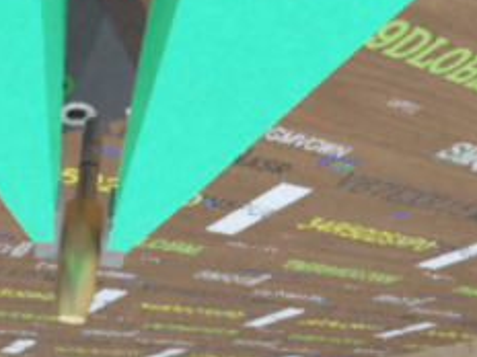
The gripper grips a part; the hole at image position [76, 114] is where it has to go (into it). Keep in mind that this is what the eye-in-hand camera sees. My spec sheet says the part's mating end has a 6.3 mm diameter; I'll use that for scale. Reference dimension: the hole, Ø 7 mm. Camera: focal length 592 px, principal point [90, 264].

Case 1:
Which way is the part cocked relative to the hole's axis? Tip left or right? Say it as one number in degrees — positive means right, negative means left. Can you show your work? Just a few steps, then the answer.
Tip at [94, 120]
50 mm back along its center line: [77, 271]
If it were straight, that would be at [102, 273]
The difference has a component of 25.5 px left
At about 3.56 px/mm, that's 25.5 / 3.56 = 7.2 mm
Its back end leans asin(7.2 / 50) = 8° that way, so its tip points right
Final answer: 8
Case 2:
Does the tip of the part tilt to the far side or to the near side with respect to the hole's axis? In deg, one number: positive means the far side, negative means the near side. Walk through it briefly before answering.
Tip at [94, 120]
50 mm back along its center line: [77, 271]
If it were straight, that would be at [102, 273]
The difference has a component of 1.4 px to the near side
At about 1.13 px/mm, that's 1.4 / 1.13 = 1.2 mm
Its back end leans asin(1.2 / 50) = 1° that way, so its tip points to the far side
Final answer: 1
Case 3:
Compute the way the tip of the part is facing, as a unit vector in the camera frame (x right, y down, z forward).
[0.10, -0.93, 0.35]
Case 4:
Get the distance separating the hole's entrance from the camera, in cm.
19.5 cm
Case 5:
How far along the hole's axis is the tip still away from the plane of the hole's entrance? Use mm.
5.0 mm
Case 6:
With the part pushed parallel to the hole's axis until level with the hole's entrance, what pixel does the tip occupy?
[93, 106]
